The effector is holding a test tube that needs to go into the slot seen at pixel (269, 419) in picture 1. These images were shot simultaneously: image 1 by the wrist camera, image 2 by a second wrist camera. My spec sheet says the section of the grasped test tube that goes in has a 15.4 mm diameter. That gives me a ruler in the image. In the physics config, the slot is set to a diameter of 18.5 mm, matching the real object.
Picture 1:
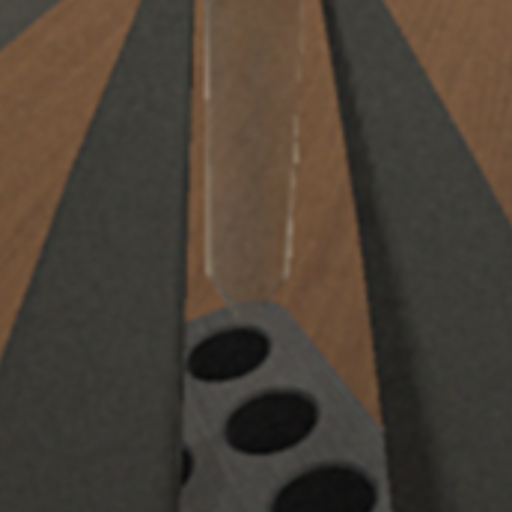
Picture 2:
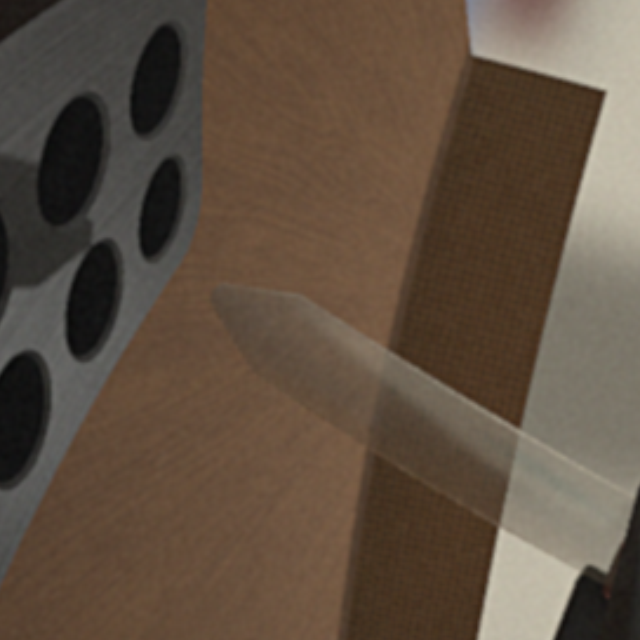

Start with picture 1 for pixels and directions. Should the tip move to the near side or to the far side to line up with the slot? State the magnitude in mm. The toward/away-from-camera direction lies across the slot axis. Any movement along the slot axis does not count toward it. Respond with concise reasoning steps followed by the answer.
Picture 1: tip at x=246, y=315, slot at x=269, y=419
Picture 2: tip at x=216, y=293, slot at x=95, y=300
Let g be the gap along the axis, d the offset away from picture 1's camera, and s the offset to the right in picture 1
s ≈ 1.6 mm
In picture 1 it looks 21.5 mm out along the axis: 0.74 g + 0.67 d = 21.5
In picture 2 it looks -6.6 mm across the axis (down is positive): -0.6 d + 0.8 s = -6.6
Solving: g = 17.2 mm, d = 13.1 mm
So: 13.1 mm to the near side
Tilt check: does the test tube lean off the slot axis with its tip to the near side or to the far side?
far side
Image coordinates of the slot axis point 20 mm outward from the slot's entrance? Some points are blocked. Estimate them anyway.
x=246, y=345
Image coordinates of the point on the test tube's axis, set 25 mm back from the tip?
x=249, y=225
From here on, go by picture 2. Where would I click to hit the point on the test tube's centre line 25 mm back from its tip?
x=331, y=370
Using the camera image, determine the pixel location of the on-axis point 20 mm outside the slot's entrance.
x=200, y=329
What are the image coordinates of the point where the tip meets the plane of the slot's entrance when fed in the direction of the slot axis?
x=132, y=271
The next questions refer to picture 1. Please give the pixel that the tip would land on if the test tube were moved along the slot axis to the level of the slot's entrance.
x=265, y=378
